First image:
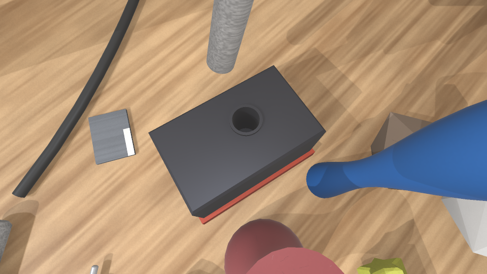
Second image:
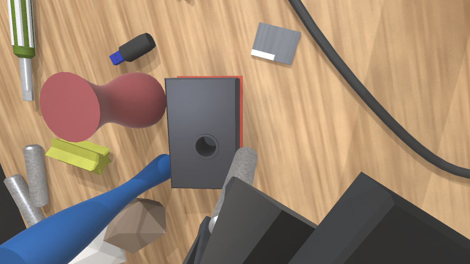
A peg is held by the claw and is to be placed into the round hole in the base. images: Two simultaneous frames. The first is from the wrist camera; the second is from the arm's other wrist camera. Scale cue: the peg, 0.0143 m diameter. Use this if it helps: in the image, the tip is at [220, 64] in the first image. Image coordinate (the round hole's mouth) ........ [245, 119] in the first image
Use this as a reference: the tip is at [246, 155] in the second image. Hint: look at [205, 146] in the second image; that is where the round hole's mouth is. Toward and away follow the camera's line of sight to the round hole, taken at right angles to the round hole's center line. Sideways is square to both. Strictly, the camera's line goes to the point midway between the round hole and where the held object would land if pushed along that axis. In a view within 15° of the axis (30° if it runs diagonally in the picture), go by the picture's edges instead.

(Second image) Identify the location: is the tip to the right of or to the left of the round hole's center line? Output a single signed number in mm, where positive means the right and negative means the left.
+27
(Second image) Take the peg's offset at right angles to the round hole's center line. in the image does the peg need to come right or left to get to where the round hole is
left
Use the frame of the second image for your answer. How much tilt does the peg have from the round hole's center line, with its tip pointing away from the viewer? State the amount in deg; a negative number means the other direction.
-12.8
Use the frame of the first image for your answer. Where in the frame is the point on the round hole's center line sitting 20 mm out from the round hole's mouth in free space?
[246, 100]
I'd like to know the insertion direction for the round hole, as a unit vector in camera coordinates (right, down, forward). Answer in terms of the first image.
[0.00, 0.34, 0.94]
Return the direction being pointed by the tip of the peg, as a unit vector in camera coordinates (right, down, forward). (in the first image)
[-0.23, 0.34, 0.91]
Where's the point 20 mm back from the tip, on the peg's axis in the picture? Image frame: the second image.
[242, 172]
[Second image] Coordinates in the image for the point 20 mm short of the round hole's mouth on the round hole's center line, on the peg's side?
[199, 154]
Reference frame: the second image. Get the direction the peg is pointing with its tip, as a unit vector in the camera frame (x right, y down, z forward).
[0.17, -0.38, 0.91]
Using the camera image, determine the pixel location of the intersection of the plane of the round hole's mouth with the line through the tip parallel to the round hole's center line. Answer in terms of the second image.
[247, 150]
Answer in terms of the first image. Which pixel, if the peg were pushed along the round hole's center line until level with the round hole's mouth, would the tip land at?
[222, 77]
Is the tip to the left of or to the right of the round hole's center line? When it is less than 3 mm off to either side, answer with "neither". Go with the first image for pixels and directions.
left
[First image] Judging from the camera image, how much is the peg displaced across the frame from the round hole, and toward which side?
11 mm toward the left
